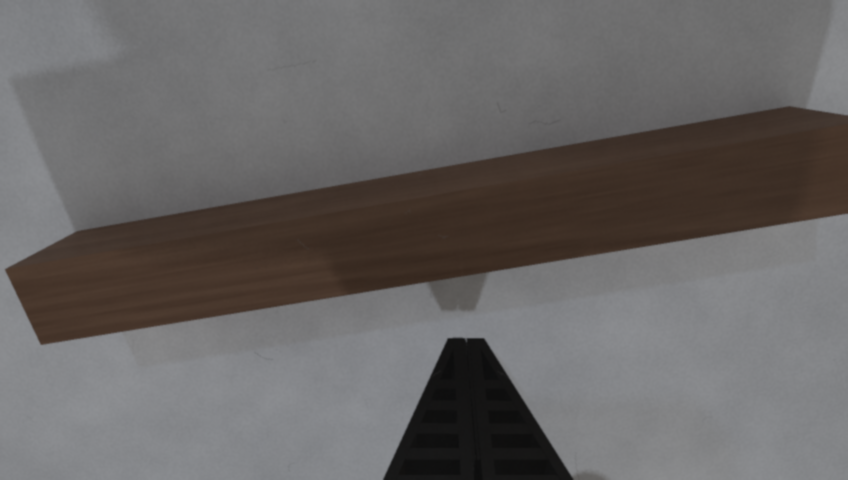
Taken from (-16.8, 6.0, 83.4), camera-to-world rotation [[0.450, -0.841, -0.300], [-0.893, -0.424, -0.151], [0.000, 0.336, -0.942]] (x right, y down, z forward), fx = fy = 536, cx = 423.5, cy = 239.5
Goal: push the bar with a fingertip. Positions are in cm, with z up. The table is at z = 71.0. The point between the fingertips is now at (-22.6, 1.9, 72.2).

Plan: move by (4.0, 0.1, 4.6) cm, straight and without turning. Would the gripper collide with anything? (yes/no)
no

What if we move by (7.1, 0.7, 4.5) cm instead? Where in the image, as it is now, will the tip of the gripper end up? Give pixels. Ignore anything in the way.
(720, 86)

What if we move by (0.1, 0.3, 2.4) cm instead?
(465, 417)
